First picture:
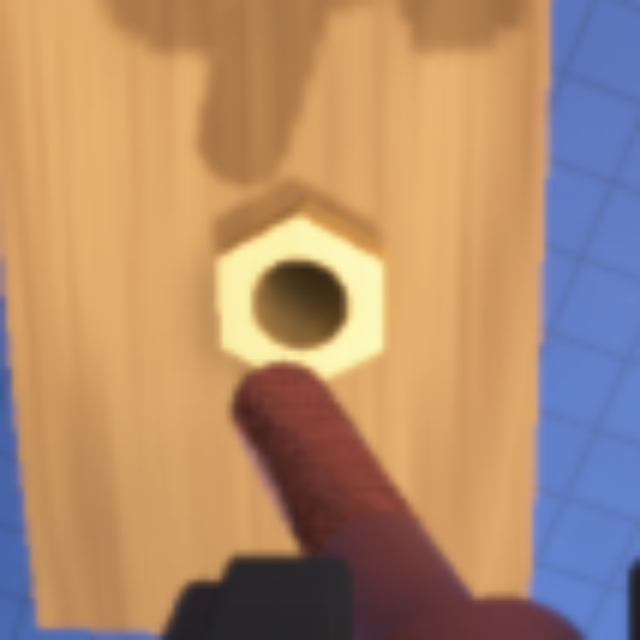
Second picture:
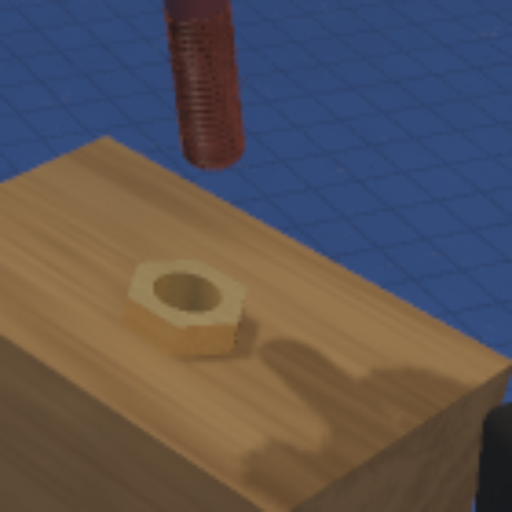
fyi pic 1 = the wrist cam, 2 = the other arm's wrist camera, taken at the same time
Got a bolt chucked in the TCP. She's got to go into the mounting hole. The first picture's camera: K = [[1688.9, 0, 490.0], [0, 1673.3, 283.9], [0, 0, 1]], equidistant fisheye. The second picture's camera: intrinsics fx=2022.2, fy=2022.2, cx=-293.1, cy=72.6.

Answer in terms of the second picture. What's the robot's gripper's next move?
Tilt the bolt's rear end 11° right and 17° away from the camera, pivoting on its leading end. Shift the bolt 1.0 mm away from the camera. Then guide it straight in.
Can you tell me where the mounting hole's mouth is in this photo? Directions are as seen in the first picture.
(300, 304)
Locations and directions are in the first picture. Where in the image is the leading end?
(278, 404)
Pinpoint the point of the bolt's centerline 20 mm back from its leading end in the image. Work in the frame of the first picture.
(335, 497)
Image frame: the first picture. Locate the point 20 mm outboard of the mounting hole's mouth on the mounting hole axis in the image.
(279, 375)
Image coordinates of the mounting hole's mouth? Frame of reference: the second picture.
(187, 292)
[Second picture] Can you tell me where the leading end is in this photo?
(213, 149)
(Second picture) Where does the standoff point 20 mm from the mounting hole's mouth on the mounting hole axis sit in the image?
(206, 190)
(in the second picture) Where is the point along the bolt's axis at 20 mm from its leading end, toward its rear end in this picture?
(203, 58)
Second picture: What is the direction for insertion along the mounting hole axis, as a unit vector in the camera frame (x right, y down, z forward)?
[-0.04, 0.87, 0.49]
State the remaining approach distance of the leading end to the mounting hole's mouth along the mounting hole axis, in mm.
28.2 mm
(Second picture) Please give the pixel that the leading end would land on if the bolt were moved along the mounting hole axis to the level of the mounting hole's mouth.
(185, 295)
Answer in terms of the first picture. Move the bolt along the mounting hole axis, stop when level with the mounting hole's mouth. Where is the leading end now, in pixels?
(307, 301)
